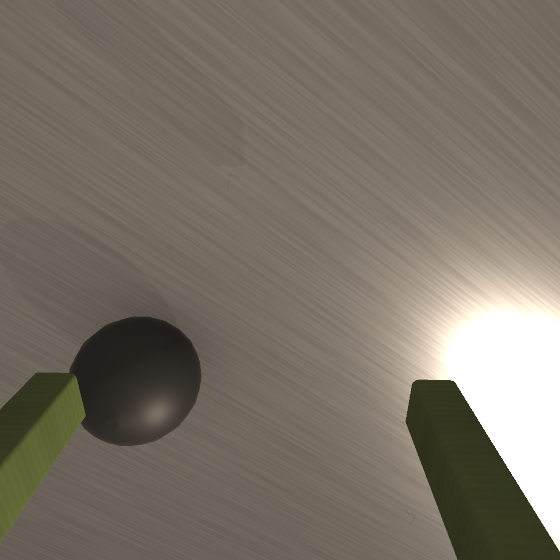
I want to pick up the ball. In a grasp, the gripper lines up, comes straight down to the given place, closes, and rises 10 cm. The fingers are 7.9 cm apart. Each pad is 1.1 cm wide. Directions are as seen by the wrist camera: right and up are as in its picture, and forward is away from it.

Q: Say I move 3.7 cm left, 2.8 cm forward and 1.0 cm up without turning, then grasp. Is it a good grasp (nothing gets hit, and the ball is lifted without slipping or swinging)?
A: No

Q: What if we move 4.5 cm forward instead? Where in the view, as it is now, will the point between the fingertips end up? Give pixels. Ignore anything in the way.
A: [255, 360]

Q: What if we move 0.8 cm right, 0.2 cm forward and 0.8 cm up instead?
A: [278, 365]

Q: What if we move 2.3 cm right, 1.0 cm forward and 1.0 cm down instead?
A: [332, 424]

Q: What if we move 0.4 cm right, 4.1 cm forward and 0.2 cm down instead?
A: [266, 367]

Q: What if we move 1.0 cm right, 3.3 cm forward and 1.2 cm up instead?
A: [283, 329]

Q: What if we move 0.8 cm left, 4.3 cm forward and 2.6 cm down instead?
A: [231, 435]

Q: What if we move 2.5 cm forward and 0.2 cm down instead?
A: [251, 379]
